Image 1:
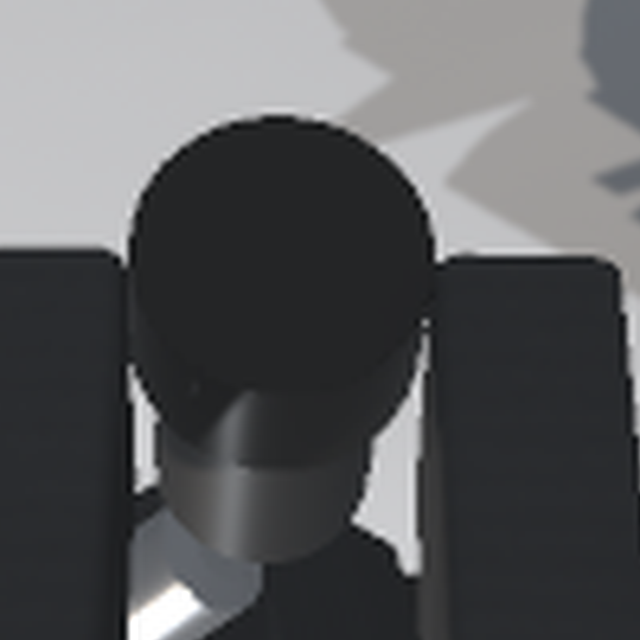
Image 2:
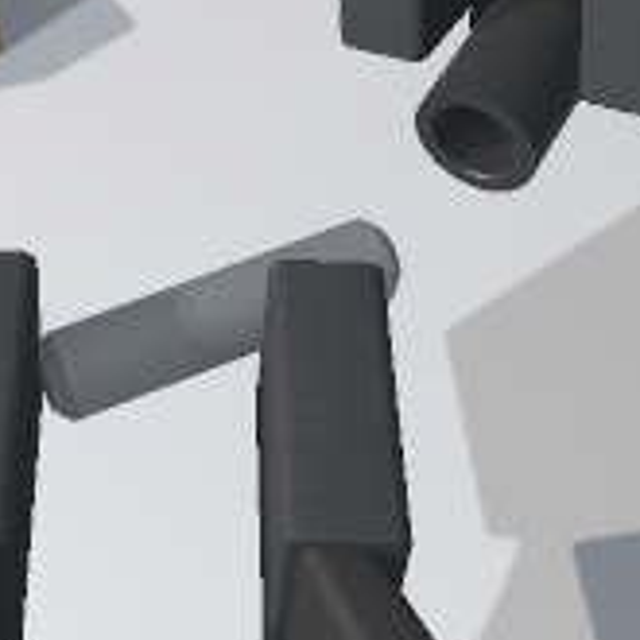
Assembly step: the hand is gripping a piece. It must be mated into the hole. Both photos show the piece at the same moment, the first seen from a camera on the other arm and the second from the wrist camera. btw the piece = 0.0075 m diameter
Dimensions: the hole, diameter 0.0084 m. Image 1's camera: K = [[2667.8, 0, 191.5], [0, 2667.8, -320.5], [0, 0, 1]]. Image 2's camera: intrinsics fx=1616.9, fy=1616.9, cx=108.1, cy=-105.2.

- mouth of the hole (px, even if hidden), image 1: (262,457)
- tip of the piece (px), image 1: (225,542)
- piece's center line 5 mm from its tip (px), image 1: (178,576)
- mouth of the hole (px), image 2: (474,142)
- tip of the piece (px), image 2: (387,254)
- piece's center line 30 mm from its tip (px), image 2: (66,374)
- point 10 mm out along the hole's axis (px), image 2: (426,215)
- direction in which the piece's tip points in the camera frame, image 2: [0.93, -0.27, 0.27]
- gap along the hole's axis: 14.6 mm
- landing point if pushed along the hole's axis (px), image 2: (459,146)
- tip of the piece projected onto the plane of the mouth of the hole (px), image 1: (233,437)
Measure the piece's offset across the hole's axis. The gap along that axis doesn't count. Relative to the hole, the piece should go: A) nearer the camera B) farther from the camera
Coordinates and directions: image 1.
A
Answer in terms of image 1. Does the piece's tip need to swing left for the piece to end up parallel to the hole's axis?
yes
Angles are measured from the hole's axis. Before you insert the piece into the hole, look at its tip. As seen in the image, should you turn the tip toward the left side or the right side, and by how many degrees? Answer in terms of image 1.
The left side, 32 degrees
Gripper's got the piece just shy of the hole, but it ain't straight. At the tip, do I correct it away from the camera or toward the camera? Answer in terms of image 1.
Toward
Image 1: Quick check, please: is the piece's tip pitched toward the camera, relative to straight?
No
